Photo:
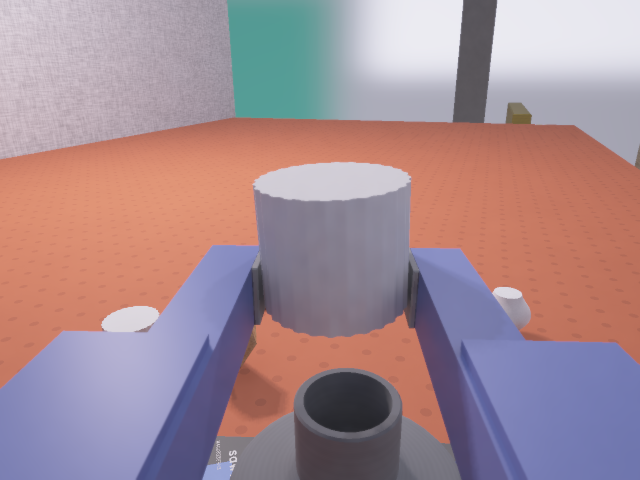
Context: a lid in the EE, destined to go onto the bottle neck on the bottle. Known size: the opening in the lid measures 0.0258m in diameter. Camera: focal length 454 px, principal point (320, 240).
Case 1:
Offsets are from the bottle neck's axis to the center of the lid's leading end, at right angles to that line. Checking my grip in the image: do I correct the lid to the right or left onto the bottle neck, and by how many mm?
Right, 3 mm
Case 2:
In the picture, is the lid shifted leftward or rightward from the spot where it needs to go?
It's shifted leftward.
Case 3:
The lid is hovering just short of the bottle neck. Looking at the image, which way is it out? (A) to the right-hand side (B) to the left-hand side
B
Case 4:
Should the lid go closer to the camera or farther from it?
Closer
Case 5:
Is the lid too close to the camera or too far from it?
Too far
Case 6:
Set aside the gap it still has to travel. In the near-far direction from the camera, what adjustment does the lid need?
Move it nearer the camera.
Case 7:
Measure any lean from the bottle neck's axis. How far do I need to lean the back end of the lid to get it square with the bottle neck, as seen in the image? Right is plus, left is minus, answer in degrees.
2°
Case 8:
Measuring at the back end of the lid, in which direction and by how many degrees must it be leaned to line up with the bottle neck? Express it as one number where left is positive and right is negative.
-2°
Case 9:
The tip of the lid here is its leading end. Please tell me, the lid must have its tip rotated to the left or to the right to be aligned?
To the left.
